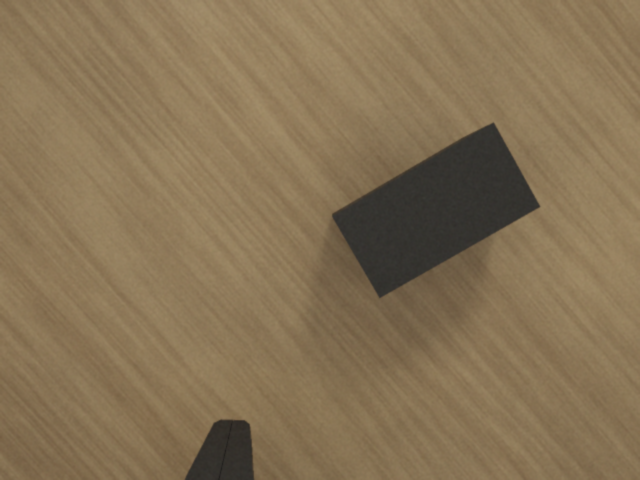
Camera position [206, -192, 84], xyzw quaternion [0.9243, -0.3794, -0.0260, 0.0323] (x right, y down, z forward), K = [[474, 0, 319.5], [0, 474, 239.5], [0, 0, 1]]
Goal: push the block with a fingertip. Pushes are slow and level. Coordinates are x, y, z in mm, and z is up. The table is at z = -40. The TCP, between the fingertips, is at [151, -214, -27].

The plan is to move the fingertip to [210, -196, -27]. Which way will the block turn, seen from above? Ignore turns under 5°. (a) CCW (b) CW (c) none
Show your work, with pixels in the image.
The push goes from [234, 425] to [356, 202].
In the image, it goes mostly up.
The center of mass is at [424, 210].
The push's line passes left of the center of mass.
Pushing up, left of the center of mass, turns it clockwise.
Answer: b

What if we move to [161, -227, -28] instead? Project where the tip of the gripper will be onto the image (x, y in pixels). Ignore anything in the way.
[303, 432]

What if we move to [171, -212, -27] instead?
[288, 363]

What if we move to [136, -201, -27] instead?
[152, 432]
